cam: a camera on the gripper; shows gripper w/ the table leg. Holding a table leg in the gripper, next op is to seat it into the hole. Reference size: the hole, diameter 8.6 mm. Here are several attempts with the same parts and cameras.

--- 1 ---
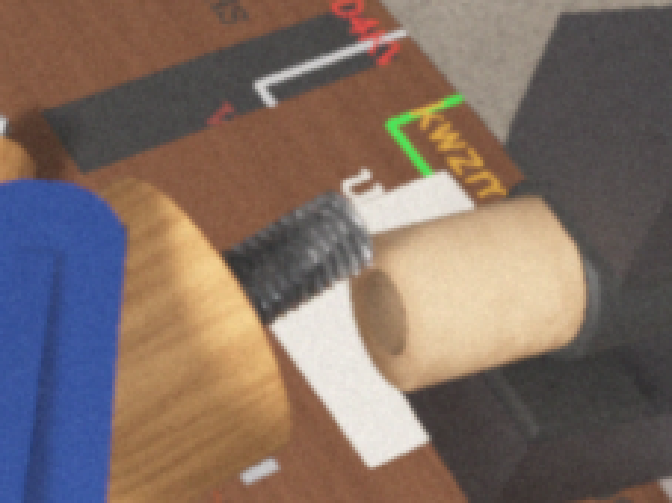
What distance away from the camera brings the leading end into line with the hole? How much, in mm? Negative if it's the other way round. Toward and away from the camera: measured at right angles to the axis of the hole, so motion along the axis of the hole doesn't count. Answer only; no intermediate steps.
10.0
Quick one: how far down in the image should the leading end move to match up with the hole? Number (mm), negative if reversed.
8.4
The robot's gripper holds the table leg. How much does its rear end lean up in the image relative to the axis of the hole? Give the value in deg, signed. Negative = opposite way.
-15.6
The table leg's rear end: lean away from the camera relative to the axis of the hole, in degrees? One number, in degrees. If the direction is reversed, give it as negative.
-0.1
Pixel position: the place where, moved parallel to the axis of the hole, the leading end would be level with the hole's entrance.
(409, 213)
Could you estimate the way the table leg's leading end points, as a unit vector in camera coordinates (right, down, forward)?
[0.80, -0.50, 0.33]
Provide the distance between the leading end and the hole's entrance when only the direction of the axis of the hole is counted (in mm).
6.2 mm

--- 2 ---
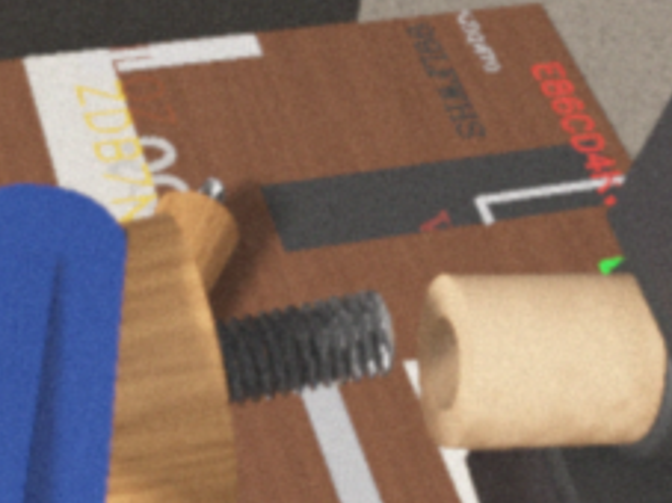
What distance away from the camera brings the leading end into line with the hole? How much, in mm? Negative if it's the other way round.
3.6
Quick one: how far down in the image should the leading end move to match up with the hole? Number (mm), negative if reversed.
2.8
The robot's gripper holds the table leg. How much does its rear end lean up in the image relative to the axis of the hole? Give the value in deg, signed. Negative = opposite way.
-9.9
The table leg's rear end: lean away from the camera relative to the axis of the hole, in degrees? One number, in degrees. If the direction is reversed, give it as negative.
1.2
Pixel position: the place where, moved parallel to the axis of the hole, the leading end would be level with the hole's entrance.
(457, 330)
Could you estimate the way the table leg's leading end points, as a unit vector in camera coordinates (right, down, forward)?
[0.96, -0.20, 0.21]
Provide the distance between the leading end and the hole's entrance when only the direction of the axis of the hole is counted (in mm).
7.0 mm

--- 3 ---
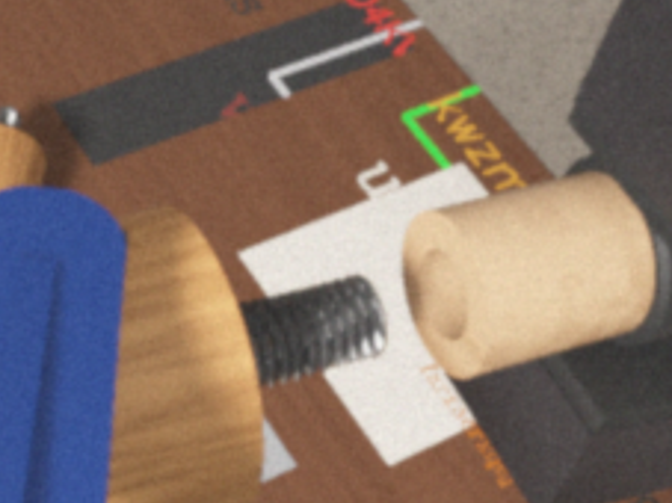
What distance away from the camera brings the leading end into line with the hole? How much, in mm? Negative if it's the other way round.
0.0
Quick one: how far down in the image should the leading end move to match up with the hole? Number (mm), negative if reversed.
0.0
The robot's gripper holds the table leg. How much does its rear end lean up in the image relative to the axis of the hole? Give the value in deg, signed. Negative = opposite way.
0.0
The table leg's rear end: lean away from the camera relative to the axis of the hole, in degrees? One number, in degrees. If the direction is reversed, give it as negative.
0.0
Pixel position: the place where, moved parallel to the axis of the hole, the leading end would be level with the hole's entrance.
(443, 295)
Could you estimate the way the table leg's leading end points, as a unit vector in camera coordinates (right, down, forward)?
[0.90, -0.25, 0.36]
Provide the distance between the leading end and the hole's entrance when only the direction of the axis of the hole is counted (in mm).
7.8 mm

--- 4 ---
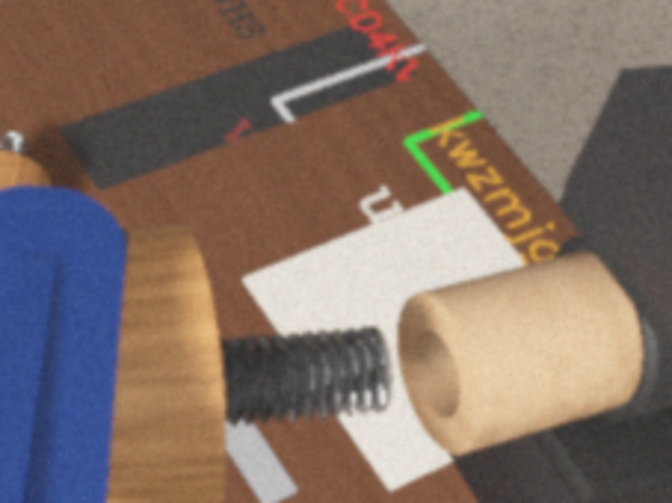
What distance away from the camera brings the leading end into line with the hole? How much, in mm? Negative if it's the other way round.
8.2
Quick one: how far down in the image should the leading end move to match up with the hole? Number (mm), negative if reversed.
1.8
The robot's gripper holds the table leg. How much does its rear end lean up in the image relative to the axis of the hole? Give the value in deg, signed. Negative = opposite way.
10.2
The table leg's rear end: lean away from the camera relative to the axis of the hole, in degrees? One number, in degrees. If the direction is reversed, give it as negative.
6.9
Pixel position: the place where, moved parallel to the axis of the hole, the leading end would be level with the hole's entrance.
(470, 344)
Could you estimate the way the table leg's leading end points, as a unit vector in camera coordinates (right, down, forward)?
[0.97, -0.08, 0.24]
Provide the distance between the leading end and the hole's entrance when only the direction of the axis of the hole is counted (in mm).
9.2 mm

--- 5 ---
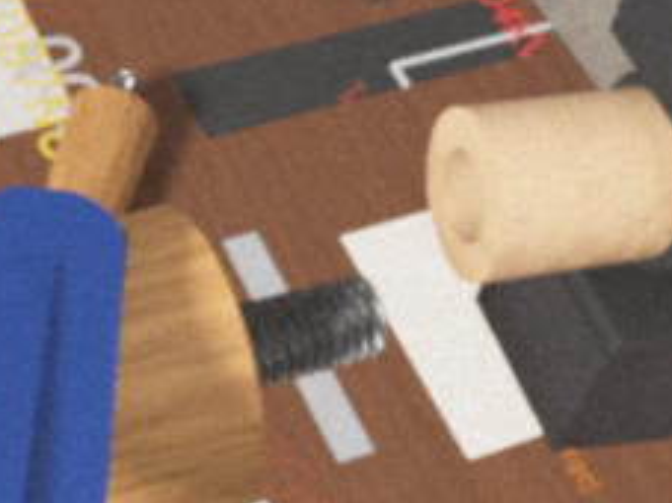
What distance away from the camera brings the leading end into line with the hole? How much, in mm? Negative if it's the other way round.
-3.3
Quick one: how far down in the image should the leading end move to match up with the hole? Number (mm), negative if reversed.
-9.2
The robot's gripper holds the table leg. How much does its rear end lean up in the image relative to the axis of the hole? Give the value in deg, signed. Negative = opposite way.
-5.3
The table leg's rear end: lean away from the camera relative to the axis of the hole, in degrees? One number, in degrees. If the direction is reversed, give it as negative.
-4.8
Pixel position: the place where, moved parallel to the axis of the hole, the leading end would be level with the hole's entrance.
(462, 300)
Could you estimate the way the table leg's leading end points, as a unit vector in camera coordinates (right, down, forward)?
[0.90, -0.25, 0.36]
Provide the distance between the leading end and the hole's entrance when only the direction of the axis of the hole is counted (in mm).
9.2 mm

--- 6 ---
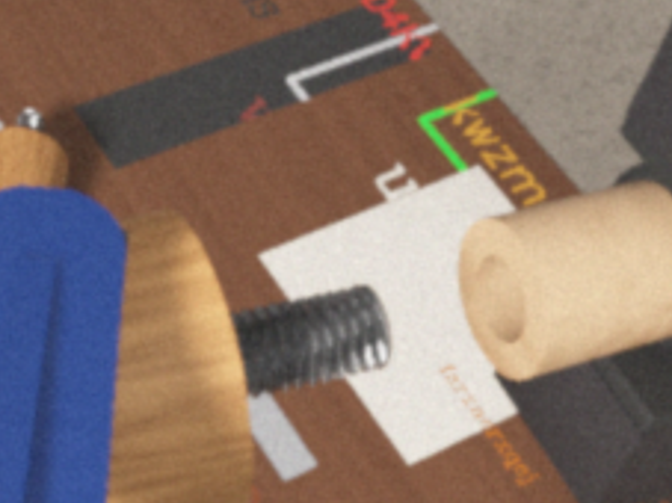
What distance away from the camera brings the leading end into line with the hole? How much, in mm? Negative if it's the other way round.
4.7
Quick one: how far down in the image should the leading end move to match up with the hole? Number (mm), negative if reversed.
0.7
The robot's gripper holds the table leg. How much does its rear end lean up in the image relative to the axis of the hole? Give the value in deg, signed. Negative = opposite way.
2.2
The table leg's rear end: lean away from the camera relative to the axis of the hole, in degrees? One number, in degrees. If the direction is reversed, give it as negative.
3.5
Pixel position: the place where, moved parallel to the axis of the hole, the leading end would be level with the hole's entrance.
(523, 285)
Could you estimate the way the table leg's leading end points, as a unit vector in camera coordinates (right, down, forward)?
[0.93, -0.22, 0.31]
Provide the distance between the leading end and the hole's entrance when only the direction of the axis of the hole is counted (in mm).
15.6 mm
